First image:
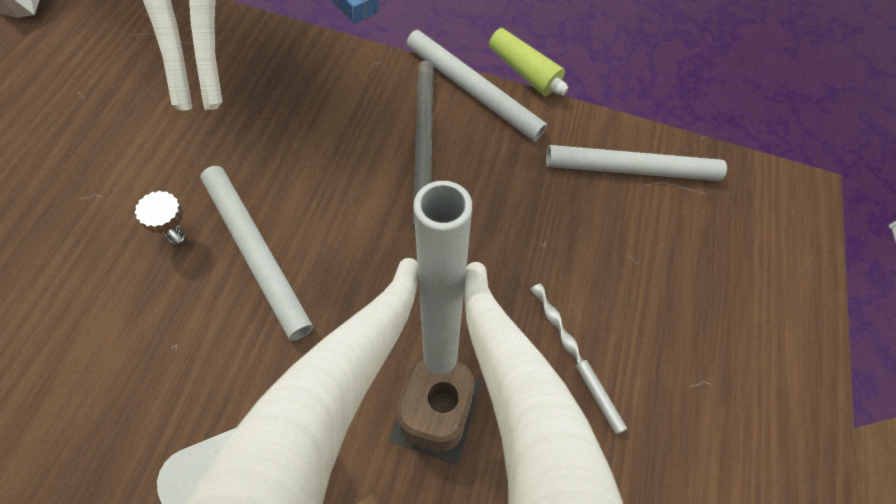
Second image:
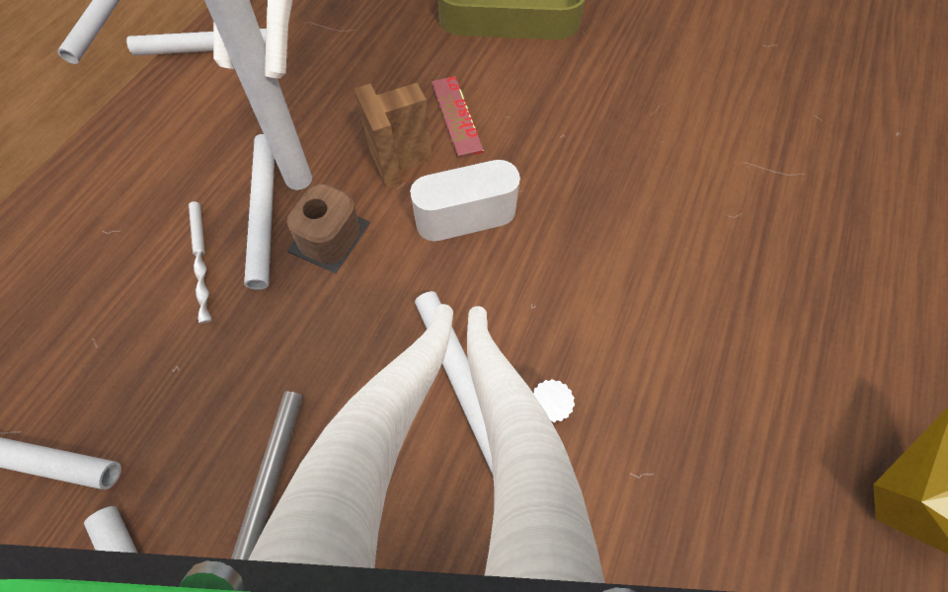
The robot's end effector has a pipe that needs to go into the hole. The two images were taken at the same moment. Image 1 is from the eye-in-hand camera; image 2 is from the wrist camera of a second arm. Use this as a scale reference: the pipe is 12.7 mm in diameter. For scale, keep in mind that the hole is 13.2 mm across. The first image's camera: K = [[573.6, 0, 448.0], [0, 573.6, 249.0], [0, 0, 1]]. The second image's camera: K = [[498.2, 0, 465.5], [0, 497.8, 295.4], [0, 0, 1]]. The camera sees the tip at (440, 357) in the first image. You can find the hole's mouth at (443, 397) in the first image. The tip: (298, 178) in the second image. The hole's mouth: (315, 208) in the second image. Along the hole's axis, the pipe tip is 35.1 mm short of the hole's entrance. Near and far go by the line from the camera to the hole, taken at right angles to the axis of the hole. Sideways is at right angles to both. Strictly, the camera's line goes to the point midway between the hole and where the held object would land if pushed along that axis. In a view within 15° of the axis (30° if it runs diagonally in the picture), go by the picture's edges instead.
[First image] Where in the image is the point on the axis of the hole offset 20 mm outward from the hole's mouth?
(443, 384)
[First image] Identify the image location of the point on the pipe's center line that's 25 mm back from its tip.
(440, 334)
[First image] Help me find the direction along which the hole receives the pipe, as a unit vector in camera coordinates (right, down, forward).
[-0.02, 0.48, 0.88]
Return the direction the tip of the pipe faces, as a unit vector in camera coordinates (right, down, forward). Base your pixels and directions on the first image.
[-0.02, 0.48, 0.88]
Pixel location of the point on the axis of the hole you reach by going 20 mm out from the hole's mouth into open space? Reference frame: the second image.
(306, 186)
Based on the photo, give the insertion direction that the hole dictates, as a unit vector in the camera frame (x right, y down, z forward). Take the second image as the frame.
[-0.06, 0.40, 0.91]
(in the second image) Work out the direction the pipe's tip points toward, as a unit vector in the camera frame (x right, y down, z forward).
[-0.06, 0.40, 0.91]
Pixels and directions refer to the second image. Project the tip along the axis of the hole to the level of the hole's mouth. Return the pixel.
(314, 218)
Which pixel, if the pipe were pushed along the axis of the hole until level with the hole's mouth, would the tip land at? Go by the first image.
(440, 383)
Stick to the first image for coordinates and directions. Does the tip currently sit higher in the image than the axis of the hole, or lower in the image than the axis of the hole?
higher
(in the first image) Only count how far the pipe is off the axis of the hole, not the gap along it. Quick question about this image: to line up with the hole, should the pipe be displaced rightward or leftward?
It should be displaced rightward.
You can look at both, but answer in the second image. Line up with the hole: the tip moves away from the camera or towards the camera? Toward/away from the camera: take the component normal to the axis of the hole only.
away
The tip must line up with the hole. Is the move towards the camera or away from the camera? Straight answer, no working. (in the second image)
away
